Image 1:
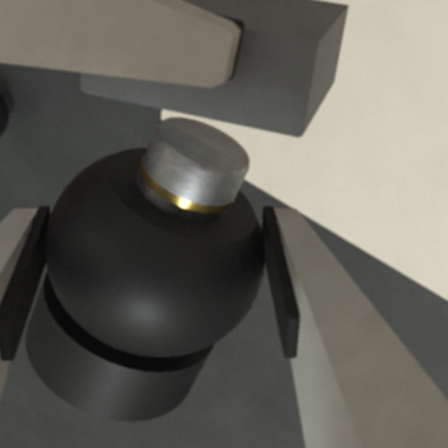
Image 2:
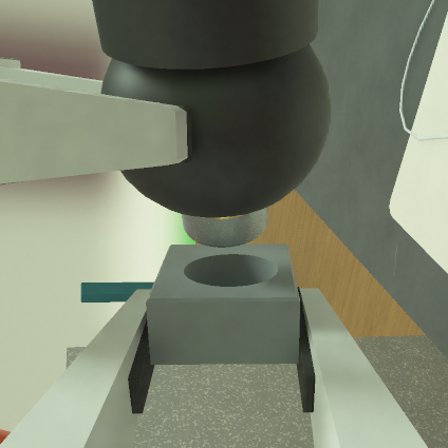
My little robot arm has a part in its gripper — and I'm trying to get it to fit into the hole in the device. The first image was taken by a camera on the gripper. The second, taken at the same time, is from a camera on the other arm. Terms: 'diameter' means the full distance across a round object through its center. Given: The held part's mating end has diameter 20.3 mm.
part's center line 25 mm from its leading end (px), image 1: [161, 240]
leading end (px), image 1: [204, 143]
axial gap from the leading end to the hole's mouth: 11.4 mm

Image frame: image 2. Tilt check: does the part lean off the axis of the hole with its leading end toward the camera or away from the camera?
away

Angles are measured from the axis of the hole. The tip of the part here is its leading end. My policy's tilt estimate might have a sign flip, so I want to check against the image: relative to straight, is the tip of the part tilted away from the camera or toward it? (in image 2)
The tip is tilted away from the camera.
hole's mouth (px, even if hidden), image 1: [212, 86]
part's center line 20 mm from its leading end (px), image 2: [219, 146]
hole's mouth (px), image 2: [230, 269]
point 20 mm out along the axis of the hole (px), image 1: [203, 180]
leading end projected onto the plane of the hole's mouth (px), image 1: [210, 87]
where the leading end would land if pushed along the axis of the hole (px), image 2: [227, 269]
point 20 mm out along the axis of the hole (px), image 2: [229, 188]

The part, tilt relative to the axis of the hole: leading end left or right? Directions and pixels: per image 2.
right
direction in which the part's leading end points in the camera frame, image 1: [0.38, -0.79, -0.47]
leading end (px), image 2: [226, 224]
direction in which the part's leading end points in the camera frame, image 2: [0.05, 0.79, 0.61]
